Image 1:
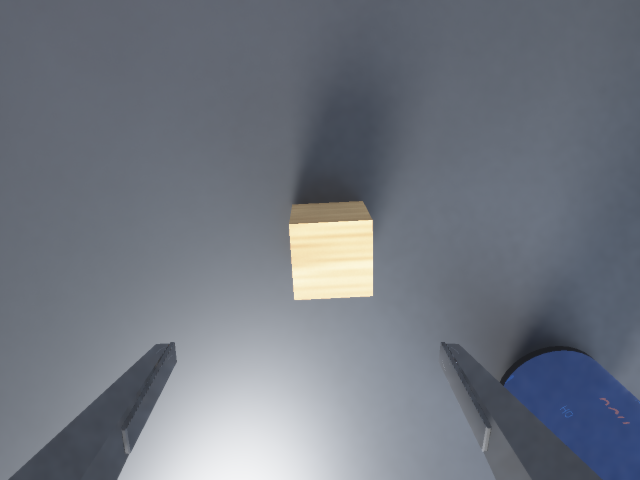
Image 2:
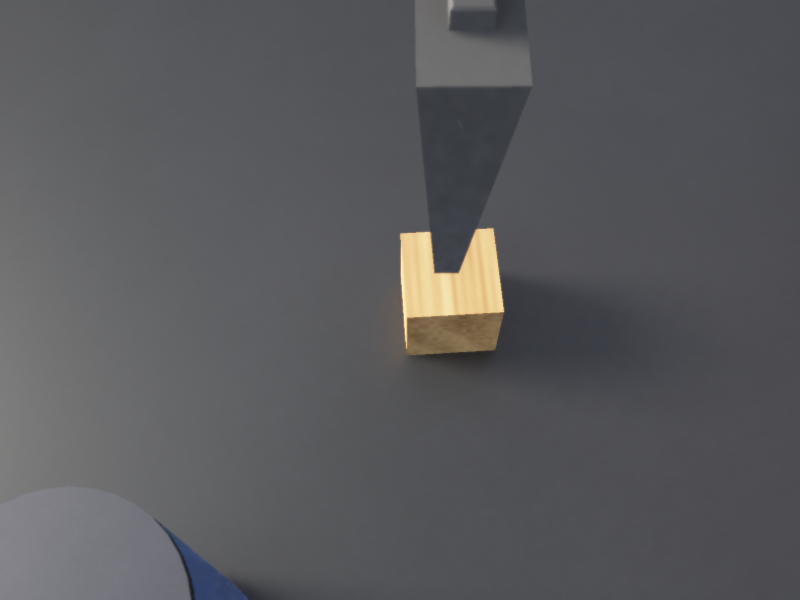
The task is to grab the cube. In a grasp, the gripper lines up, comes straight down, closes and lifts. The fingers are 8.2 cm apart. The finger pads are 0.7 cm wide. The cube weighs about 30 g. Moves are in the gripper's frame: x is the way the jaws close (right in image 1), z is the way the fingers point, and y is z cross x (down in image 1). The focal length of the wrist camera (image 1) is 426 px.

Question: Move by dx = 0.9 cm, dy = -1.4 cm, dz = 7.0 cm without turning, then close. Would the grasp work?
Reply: Yes
